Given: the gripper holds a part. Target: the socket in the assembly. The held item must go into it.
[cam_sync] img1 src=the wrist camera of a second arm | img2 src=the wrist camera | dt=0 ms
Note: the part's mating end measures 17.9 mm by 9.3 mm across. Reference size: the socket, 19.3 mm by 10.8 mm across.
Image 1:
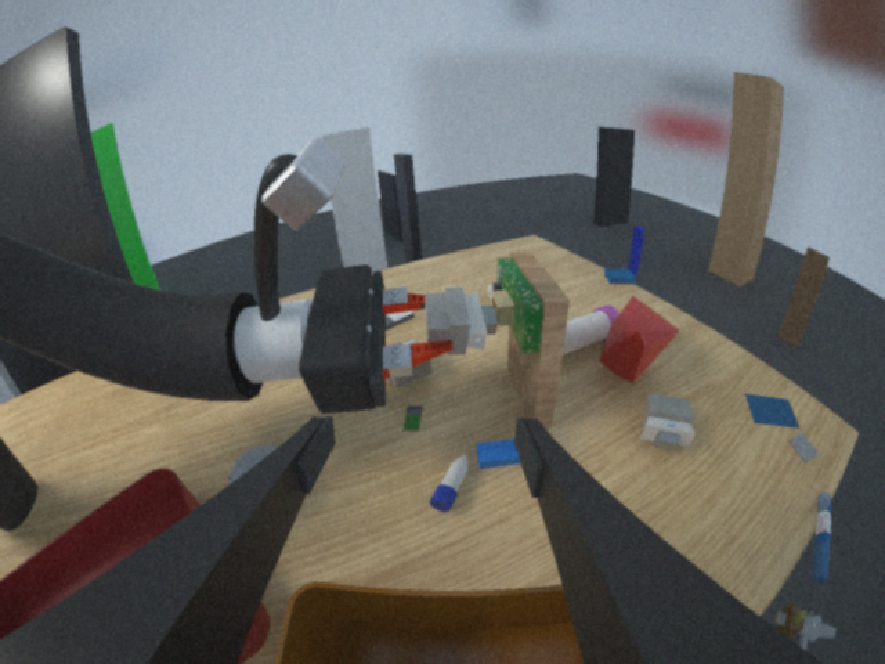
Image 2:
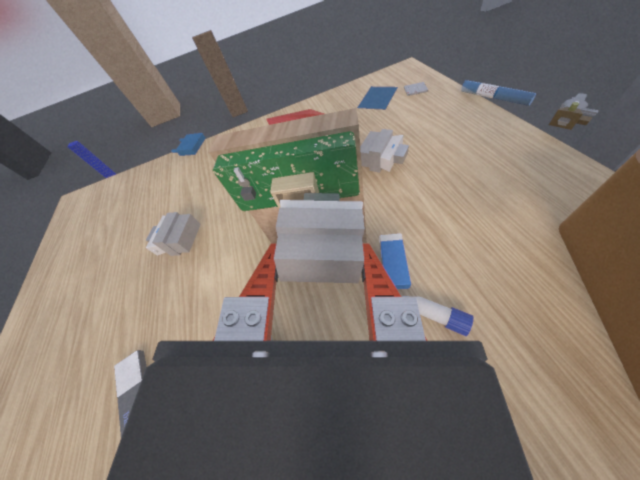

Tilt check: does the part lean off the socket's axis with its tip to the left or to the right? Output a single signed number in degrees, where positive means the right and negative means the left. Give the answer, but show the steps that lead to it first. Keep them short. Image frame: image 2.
Tip at [321, 199]
30 mm back along its center line: [320, 244]
If it were straight, that would be at [321, 248]
The difference has a component of 2.4 px to the left
At about 2.19 px/mm, that's 2.4 / 2.19 = 1.1 mm
Its rear end leans asin(1.1 / 30) = 2° that way, so its tip points to the right
So: 2
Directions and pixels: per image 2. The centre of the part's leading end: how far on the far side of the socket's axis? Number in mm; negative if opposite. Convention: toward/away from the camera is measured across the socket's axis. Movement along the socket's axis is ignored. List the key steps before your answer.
Image 2: tip at [321, 199], socket at [295, 198]
Image 1: tip at [494, 319], socket at [495, 308]
Let g be the gap along the axis, d the offset away from image 2's camera, and s the offset to the right in image 2
s ≈ 14.1 mm
In image 2 it looks -0.8 mm out along the axis: 0.73 g + 0.68 d - 0.05 s = -0.8
In image 1 it looks 1.0 mm out along the axis: 0.98 g + 0.13 d - 0.13 s = 1.0
Solving: g = 3.4 mm, d = -3.8 mm
So: -3.8
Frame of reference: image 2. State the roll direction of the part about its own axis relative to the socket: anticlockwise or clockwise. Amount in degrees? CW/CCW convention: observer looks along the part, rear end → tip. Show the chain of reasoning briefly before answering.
Across its tip, its midline runs from [305, 199] to [337, 200]
Matched to the socket, that would run from [306, 201] to [337, 197]
So it's rolled about 11° clockwise
So: clockwise, 11°
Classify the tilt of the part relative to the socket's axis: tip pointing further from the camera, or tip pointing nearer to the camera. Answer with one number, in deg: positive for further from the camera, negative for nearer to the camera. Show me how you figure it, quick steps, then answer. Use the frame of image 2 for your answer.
If it were straight, the part would be seen about 47° from end-on
It's seen about 42° from end-on
Its rear end leans 47 - 42 = 5° nearer to the camera, so its tip points further from the camera
So: 5
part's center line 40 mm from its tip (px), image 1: [433, 320]
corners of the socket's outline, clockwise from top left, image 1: [492, 295], [498, 308], [498, 322], [492, 308]
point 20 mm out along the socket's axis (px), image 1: [466, 311]
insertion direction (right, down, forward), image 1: [0.99, -0.11, 0.04]
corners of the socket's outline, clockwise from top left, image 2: [275, 194], [310, 189], [314, 203], [281, 207]
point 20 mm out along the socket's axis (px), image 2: [293, 228]
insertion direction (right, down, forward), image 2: [0.00, -0.84, 0.55]
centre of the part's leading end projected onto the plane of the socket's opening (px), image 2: [321, 195]
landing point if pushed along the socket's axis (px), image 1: [499, 319]
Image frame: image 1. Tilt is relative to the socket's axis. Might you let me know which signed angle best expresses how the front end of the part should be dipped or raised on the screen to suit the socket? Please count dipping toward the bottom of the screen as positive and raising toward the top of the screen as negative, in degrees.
-5°
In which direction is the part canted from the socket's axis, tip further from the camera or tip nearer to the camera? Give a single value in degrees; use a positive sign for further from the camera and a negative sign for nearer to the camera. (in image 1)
3
